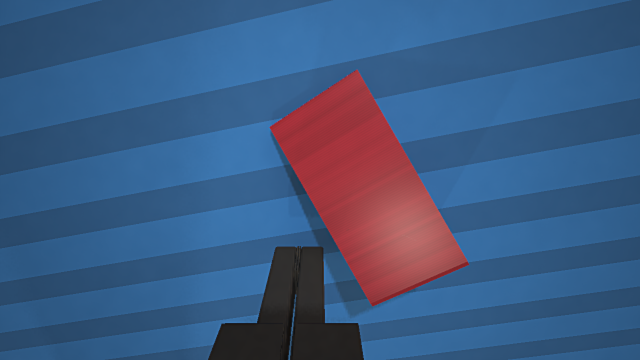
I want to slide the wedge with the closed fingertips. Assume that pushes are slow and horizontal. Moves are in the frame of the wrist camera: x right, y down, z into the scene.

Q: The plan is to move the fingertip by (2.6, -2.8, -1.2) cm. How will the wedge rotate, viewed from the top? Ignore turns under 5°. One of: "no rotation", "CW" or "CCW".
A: CW
